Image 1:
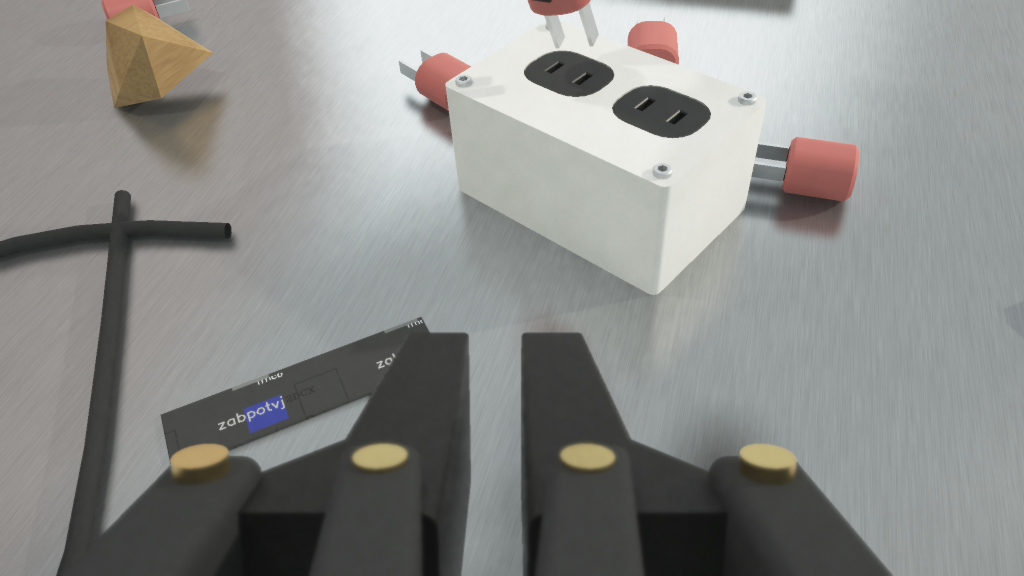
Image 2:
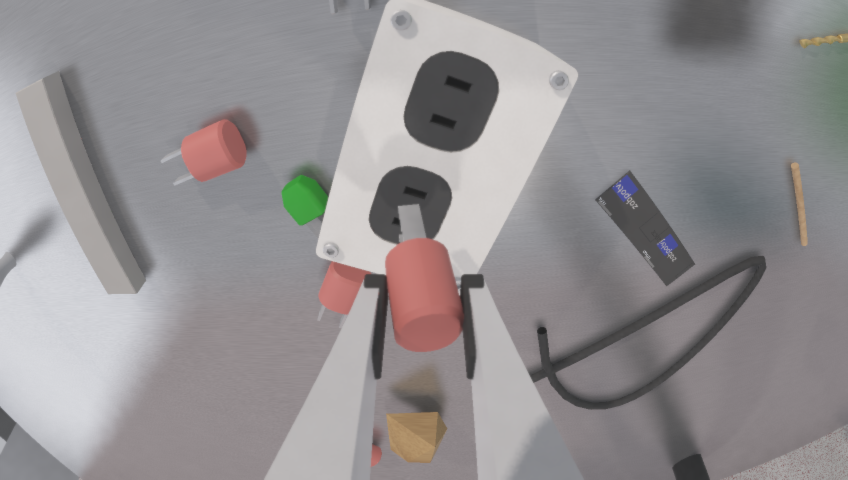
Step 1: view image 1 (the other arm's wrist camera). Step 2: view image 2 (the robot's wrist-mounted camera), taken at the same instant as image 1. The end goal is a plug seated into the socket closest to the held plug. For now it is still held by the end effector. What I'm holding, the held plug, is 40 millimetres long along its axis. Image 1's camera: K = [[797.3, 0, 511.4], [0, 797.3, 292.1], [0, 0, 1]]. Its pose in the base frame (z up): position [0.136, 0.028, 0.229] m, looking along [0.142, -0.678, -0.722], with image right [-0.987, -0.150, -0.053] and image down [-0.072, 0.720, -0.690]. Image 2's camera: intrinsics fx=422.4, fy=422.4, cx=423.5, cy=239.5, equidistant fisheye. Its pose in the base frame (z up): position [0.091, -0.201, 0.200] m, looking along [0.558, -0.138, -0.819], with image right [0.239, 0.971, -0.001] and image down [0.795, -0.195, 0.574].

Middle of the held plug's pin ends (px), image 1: x=577, y=42
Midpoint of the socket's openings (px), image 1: x=568, y=72
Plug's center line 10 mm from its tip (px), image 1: x=569, y=17
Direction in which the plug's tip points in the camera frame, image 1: [0.33, 0.61, 0.72]
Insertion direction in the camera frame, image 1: [0.05, 0.69, 0.72]
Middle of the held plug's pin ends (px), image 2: x=408, y=220
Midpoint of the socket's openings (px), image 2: x=409, y=209
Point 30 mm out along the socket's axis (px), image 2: x=406, y=264
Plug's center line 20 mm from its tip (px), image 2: x=418, y=271
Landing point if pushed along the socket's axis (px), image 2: x=409, y=200
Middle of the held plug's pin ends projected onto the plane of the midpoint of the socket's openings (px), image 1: x=577, y=74
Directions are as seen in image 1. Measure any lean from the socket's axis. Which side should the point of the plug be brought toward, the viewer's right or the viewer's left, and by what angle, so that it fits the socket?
The viewer's left, 16°
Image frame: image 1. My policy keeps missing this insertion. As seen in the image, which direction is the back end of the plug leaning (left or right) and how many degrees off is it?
Left, 16 degrees
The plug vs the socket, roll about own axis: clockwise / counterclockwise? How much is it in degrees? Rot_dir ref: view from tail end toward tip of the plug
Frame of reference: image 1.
19° counterclockwise
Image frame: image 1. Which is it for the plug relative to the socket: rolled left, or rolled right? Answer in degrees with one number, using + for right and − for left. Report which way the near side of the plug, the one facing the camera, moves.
19
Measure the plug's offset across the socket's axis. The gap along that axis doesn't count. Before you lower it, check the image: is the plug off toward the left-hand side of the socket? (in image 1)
No
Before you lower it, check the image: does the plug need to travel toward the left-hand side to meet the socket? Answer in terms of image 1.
Yes
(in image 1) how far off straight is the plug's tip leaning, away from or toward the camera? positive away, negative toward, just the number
+4°
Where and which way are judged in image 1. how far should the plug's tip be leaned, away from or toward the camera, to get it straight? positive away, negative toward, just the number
-4°
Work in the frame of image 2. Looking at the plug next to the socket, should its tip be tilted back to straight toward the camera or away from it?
Its tip should be tilted back away from the camera.
